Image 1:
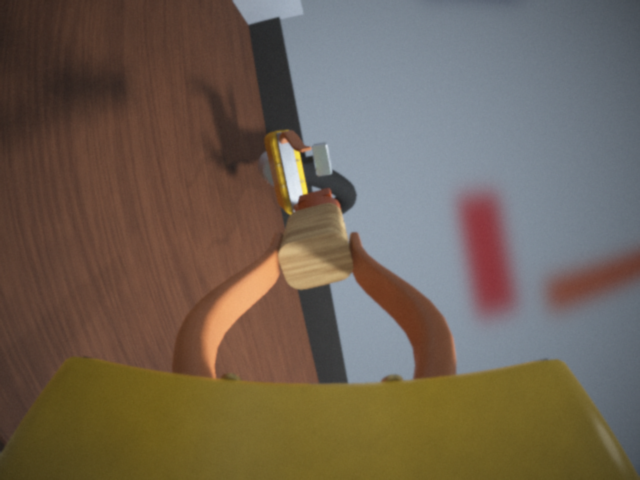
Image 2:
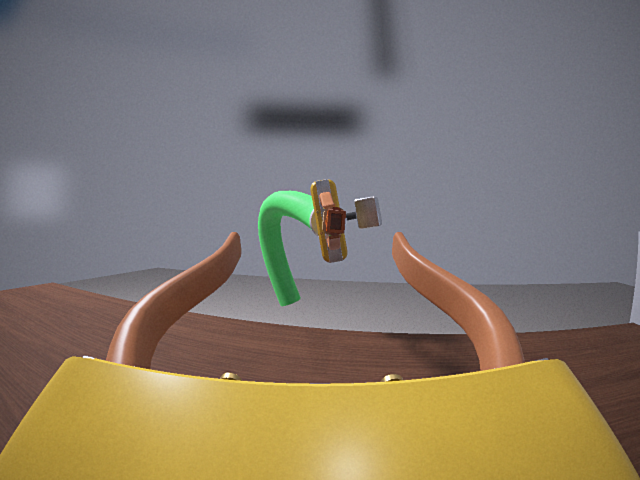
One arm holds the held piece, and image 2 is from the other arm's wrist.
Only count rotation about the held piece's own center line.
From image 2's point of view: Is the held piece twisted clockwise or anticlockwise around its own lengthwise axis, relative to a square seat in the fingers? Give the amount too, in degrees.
15° clockwise
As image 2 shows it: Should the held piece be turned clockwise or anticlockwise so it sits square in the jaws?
anticlockwise
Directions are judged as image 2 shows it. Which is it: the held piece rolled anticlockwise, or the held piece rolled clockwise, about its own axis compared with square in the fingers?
clockwise
